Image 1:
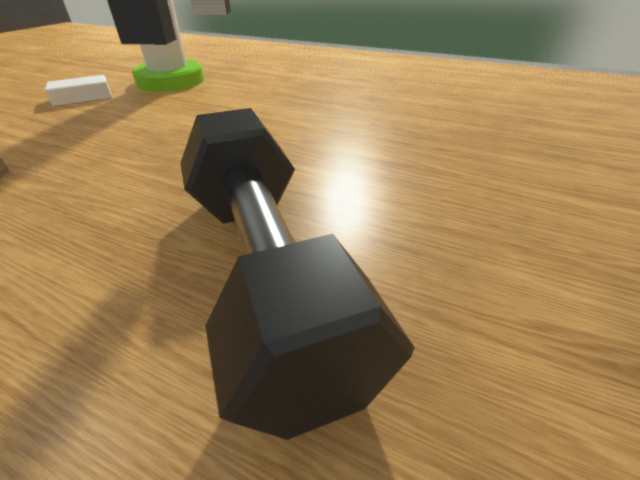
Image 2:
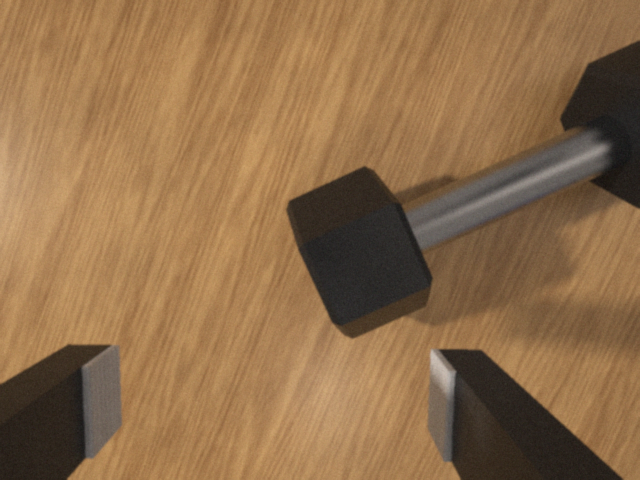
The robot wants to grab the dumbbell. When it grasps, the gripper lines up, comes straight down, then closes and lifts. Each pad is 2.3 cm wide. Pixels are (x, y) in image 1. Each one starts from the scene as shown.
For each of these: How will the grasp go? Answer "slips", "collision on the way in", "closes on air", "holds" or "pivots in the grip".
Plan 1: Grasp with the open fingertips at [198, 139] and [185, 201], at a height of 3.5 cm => slips
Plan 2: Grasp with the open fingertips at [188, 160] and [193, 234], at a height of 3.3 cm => collision on the way in
